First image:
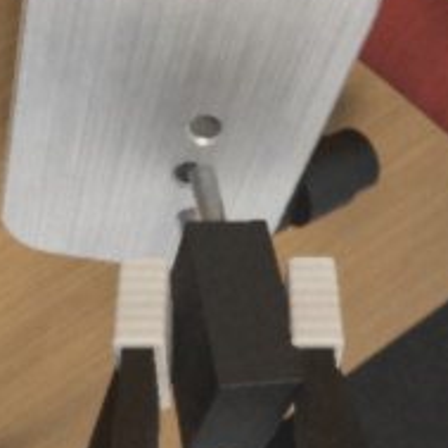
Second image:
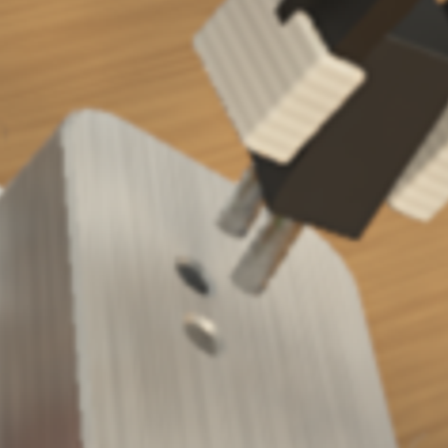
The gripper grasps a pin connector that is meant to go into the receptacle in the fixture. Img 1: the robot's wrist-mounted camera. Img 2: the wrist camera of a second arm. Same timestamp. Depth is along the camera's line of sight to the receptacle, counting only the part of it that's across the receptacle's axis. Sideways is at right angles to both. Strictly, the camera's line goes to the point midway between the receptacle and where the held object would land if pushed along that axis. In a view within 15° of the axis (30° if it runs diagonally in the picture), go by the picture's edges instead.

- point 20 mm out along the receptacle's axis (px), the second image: [296, 205]
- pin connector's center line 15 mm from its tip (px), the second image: [293, 167]

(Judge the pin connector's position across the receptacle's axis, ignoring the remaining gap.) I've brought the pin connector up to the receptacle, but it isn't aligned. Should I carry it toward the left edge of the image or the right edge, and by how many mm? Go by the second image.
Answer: The right edge, 0.9 mm

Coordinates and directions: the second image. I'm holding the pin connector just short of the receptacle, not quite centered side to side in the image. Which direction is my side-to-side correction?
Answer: Rightward.

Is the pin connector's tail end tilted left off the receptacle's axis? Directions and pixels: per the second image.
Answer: yes

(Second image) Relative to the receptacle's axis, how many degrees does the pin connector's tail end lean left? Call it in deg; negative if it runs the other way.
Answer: +10
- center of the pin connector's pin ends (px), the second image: [238, 255]
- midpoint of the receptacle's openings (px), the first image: [197, 153]

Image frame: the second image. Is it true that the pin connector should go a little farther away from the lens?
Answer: No

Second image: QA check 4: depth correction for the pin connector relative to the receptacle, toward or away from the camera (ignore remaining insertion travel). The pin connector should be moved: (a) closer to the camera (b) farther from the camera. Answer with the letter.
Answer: a
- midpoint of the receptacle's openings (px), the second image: [199, 304]
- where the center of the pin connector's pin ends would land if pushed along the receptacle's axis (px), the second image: [198, 296]

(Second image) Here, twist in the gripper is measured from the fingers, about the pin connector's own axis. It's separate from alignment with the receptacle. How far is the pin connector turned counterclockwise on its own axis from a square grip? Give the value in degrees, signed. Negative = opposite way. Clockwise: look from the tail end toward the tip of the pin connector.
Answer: -13

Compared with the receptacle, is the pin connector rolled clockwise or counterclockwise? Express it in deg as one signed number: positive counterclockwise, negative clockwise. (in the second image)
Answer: +2
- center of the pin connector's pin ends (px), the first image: [194, 194]
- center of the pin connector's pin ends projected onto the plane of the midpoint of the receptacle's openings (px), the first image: [195, 160]
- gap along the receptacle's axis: 8.5 mm
